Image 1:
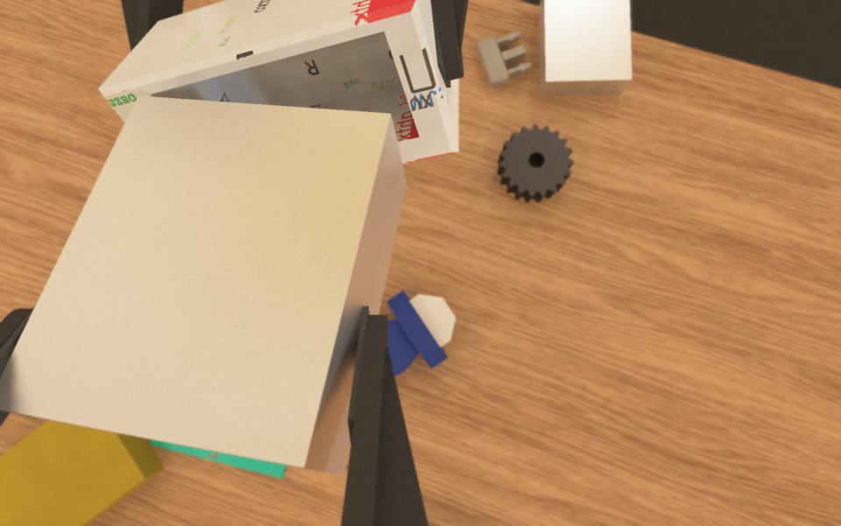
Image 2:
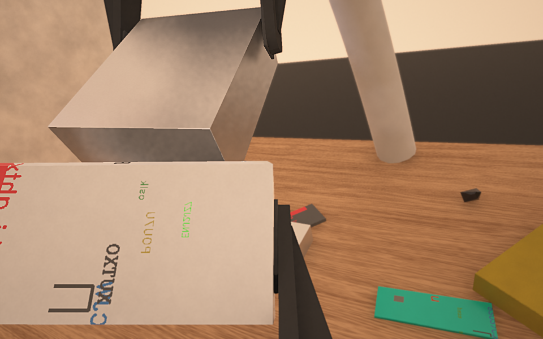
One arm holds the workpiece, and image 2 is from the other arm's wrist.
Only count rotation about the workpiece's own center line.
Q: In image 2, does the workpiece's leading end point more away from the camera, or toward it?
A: Toward

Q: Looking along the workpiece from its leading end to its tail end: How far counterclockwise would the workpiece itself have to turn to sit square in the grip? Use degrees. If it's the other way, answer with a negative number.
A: 7

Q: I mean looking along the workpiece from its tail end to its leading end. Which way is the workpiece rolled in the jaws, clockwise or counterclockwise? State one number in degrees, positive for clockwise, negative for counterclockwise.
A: -7

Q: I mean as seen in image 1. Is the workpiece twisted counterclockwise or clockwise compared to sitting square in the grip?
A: Counterclockwise

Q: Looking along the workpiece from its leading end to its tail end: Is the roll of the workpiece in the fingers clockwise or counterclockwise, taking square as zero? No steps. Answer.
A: Clockwise
